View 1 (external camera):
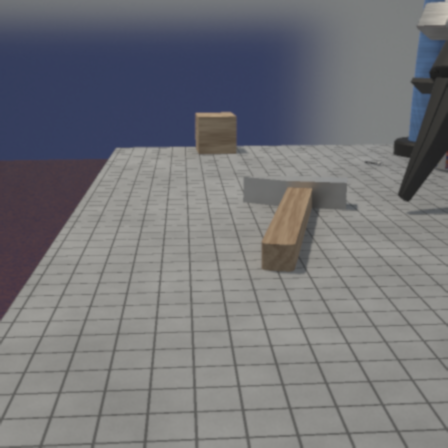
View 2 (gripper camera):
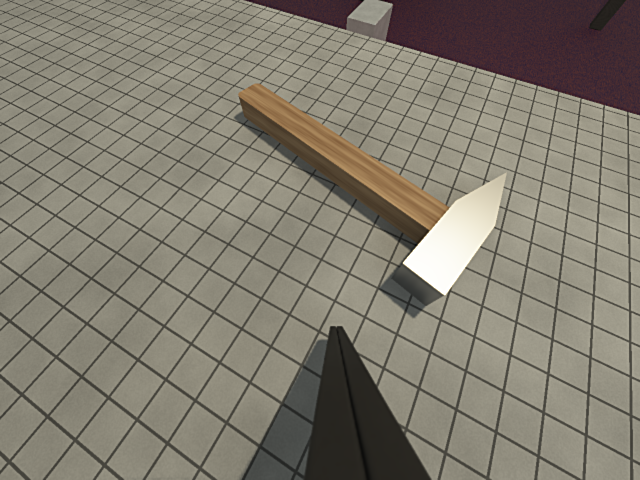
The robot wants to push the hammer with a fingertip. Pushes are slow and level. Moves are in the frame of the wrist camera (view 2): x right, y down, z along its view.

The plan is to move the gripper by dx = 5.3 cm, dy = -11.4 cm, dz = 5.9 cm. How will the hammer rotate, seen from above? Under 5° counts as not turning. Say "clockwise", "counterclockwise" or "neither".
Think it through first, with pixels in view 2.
The push goes from (335, 335) to (402, 151).
In view 2, it goes mostly up.
The center of mass is at (435, 228).
The push's line passes left of the center of mass.
Pushing up, left of the center of mass, turns it clockwise.
Answer: clockwise

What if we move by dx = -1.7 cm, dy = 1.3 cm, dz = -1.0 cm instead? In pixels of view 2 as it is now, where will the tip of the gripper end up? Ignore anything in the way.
(301, 371)

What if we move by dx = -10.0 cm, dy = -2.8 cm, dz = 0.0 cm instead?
(139, 280)

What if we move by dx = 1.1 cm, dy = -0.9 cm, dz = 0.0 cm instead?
(358, 317)

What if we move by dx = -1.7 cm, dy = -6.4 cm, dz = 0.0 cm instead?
(302, 209)

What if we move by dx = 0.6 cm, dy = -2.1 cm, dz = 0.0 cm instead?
(347, 294)
